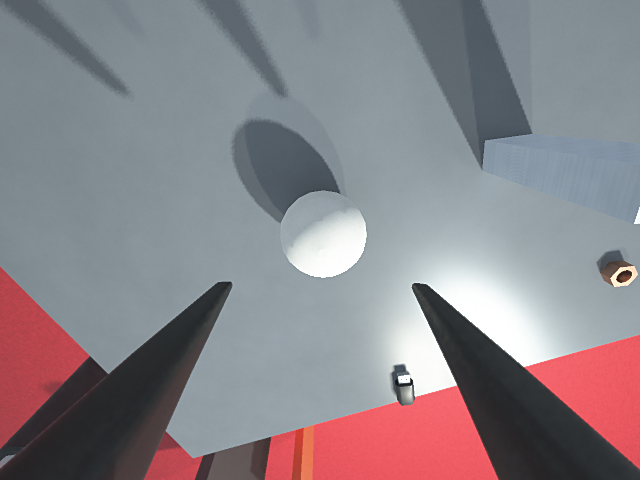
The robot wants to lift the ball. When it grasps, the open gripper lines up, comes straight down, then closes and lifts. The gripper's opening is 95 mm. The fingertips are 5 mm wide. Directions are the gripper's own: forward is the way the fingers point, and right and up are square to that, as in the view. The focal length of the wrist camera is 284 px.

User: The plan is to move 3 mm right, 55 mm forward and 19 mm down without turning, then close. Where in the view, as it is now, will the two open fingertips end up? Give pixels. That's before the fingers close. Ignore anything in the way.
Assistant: (261, 265) and (390, 266)

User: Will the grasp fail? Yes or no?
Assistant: Yes

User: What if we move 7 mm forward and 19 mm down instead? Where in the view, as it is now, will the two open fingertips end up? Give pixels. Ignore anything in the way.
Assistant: (239, 305) and (404, 307)

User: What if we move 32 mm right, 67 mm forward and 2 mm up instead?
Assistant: (301, 233) and (428, 234)

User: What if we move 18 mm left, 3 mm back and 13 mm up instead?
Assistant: (191, 265) and (380, 267)

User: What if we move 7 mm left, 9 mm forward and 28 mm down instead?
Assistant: (231, 315) and (390, 317)

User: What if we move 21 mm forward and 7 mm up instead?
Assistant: (241, 254) and (403, 256)

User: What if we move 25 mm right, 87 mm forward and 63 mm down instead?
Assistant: (295, 291) and (401, 292)

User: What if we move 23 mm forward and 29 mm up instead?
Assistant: (238, 219) and (406, 220)

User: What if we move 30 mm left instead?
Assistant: (175, 284) and (354, 285)
